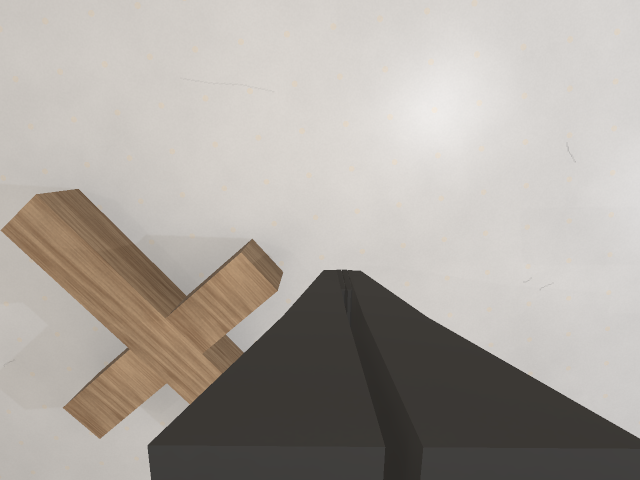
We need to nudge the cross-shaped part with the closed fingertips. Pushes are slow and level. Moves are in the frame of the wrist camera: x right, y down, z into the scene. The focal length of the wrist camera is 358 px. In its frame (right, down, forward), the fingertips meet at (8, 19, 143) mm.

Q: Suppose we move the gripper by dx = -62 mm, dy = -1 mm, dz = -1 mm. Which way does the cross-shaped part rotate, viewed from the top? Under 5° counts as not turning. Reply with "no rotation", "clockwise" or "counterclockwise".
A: counterclockwise
